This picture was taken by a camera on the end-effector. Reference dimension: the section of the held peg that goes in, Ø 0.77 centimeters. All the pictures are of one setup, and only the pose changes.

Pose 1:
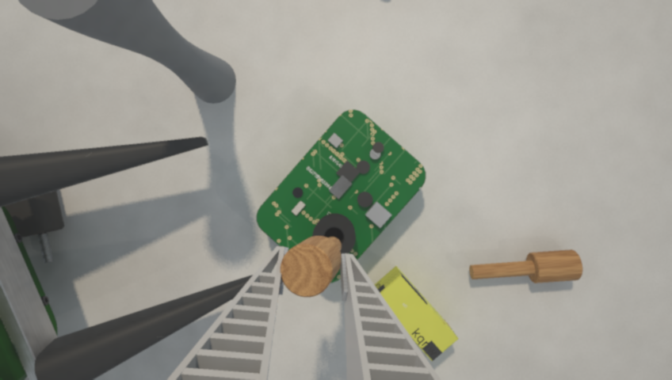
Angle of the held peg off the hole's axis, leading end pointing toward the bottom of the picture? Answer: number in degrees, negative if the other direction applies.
1
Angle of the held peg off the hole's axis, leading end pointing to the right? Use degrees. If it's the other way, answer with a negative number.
7
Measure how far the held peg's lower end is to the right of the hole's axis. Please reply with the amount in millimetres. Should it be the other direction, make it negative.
0
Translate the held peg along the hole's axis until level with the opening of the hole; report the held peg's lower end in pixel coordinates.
x=333, y=240

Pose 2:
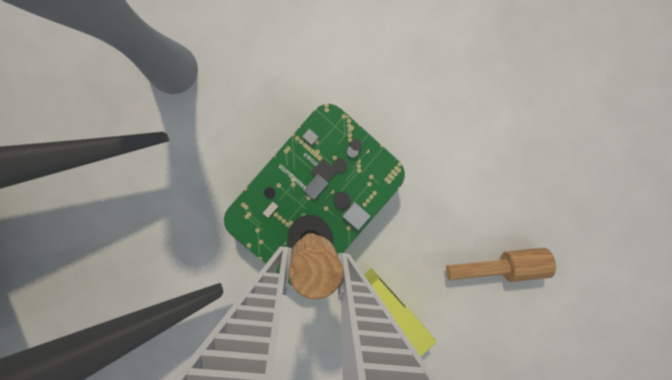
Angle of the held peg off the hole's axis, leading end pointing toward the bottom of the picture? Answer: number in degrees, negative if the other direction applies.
0
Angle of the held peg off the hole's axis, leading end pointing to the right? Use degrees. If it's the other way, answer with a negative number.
0
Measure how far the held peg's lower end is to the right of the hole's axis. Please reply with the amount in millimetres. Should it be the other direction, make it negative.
0
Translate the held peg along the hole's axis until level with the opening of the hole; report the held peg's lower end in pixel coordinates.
x=310, y=241

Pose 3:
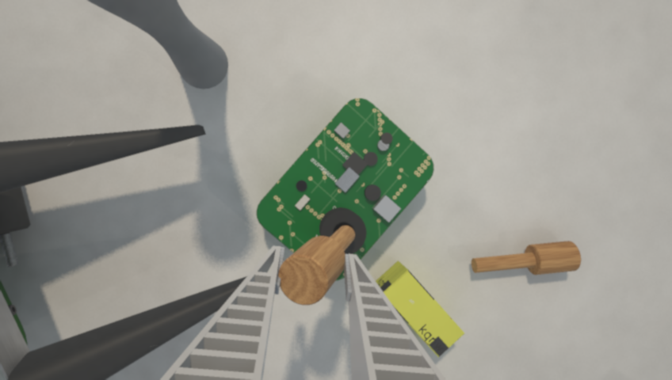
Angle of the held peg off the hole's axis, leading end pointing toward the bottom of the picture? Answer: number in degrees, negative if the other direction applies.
-7
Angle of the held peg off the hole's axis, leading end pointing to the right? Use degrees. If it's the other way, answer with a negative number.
21
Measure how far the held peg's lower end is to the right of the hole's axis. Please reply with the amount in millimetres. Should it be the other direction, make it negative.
0
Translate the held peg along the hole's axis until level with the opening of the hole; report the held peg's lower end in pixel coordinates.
x=344, y=232

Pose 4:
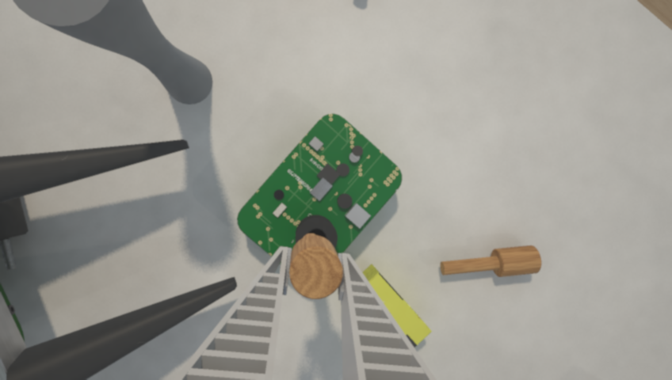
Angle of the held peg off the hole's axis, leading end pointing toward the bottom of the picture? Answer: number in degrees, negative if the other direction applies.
0
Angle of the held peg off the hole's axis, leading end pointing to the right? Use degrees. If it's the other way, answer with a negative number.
0
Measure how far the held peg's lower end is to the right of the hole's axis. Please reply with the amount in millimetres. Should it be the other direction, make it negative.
-3
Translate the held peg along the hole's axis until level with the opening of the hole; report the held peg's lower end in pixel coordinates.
x=309, y=235

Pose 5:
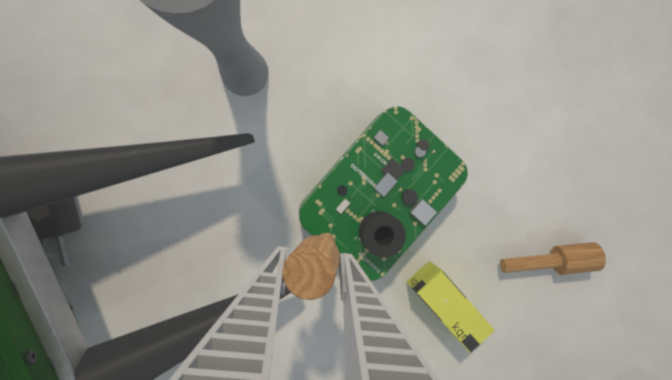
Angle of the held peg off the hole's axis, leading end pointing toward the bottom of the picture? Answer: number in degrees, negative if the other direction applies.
0
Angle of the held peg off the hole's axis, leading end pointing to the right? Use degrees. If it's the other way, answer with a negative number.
9
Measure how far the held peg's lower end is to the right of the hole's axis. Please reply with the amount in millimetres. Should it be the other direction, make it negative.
-28
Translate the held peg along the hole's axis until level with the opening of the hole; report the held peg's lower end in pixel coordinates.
x=324, y=237

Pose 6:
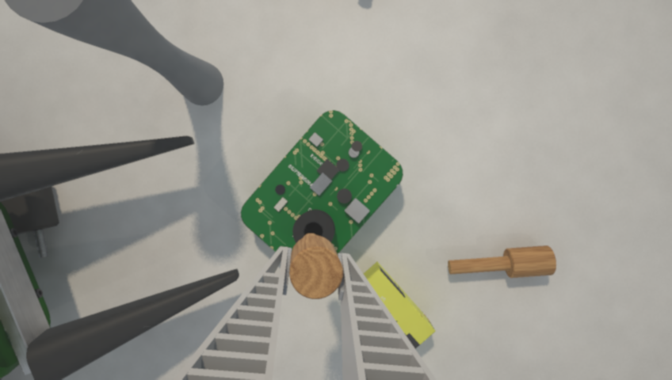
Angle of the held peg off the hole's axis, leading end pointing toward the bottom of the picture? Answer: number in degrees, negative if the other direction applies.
-2
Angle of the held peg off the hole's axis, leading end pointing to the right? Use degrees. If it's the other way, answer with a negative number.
-7
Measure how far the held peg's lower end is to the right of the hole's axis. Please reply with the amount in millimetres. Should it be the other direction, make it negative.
1
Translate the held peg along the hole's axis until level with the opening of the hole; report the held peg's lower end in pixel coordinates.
x=315, y=235

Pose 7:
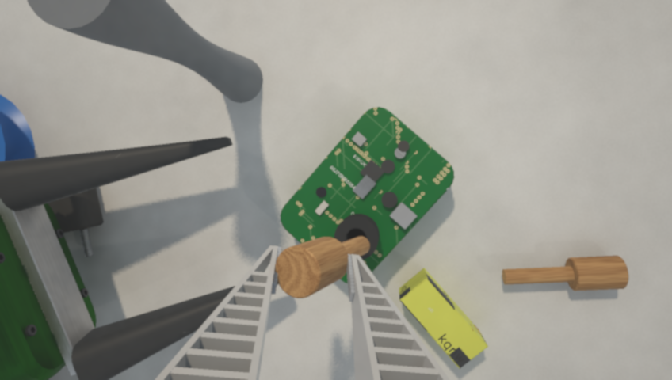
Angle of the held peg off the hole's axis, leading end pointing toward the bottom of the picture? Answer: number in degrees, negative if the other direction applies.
0
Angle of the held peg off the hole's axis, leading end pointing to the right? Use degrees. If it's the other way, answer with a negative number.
17
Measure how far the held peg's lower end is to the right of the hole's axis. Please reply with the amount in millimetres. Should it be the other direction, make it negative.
3
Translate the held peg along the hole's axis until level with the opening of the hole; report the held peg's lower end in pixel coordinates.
x=363, y=239

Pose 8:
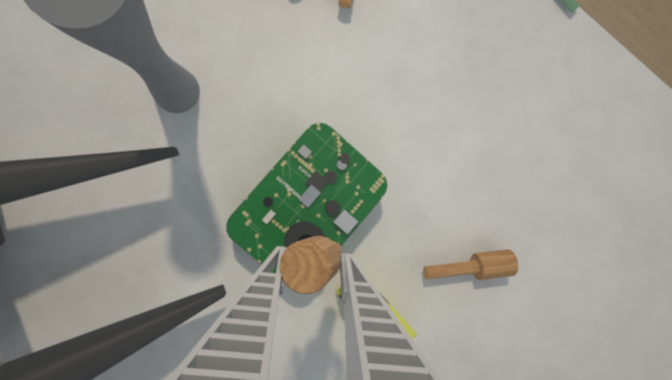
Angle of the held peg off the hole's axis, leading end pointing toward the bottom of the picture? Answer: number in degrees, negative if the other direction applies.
3
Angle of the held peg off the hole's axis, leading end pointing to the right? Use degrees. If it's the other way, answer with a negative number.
18
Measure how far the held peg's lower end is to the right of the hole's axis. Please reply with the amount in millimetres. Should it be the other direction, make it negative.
9
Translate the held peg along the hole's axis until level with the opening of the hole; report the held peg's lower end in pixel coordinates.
x=324, y=242
